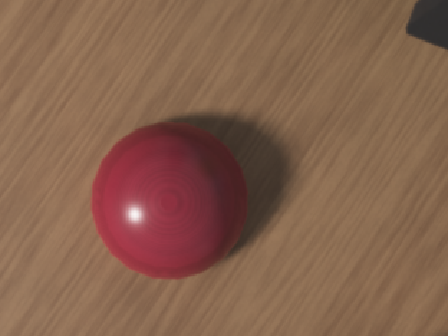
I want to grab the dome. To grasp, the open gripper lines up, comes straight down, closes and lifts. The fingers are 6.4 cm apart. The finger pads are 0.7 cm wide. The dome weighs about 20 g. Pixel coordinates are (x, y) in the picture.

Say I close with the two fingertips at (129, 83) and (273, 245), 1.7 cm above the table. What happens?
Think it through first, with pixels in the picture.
Way in: clear.
The fingers overlap it by 0.5 cm from their tips.
They meet a corner or a slope.
That's too steep for friction to hold.
Answer: It slips out of the fingers as they lift.
